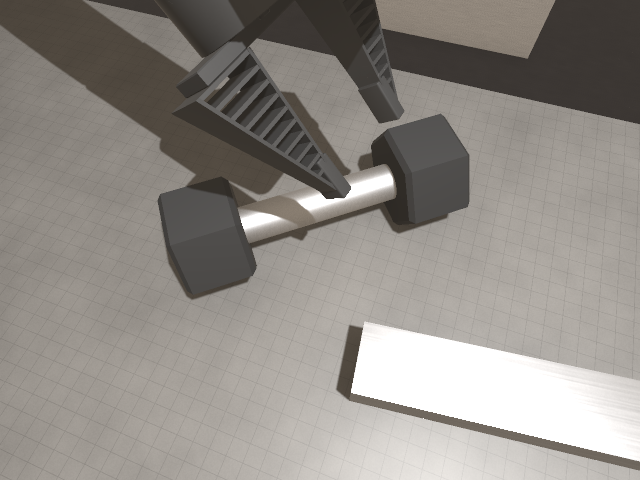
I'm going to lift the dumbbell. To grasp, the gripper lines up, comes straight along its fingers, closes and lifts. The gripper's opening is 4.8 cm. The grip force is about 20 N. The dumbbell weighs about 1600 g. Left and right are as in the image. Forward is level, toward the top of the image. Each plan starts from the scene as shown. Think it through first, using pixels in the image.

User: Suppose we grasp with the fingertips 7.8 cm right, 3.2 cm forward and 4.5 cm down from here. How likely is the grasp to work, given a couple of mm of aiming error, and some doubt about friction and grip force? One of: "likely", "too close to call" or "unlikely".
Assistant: Open fingertips: (469, 185) and (498, 132)
Their height above the table: 5.1 cm
Way in: clear.
The fingers overlap it by 1.9 cm from their tips.
They meet a corner or a slope.
That's too steep for friction to hold.
Answer: unlikely

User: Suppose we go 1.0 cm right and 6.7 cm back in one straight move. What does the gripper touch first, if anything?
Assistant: Path of the gripper's tip: (366, 153) to (397, 279)
Height above the table: 9.6 cm to 9.6 cm
Nothing is in the way.
Answer: Nothing

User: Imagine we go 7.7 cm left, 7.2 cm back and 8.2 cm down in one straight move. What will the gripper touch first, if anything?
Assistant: Path of the gripper's tip: (366, 153) to (233, 341)
Height above the table: 9.6 cm to 1.4 cm
After 10.0 cm, a finger hits the dumbbell at (239, 220).
Answer: The dumbbell

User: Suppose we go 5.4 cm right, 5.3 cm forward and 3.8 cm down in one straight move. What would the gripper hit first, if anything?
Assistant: Path of the gripper's tip: (366, 153) to (444, 124)
Height above the table: 9.6 cm to 5.8 cm
After 6.9 cm, a finger hits the dumbbell at (404, 159).
Answer: The dumbbell
